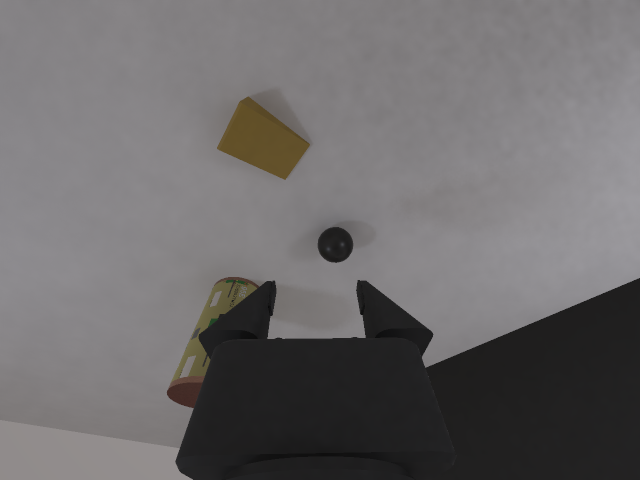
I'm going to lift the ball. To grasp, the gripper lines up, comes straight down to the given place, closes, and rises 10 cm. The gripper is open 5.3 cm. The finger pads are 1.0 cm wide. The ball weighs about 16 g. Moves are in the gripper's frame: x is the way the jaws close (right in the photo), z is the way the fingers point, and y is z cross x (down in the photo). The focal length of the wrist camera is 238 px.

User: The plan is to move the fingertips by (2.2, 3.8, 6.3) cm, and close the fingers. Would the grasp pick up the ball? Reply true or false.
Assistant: false

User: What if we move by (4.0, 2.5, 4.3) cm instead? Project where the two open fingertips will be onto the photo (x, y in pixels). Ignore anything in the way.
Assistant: (331, 266) and (392, 266)

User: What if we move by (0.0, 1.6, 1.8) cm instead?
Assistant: (281, 281) and (351, 281)
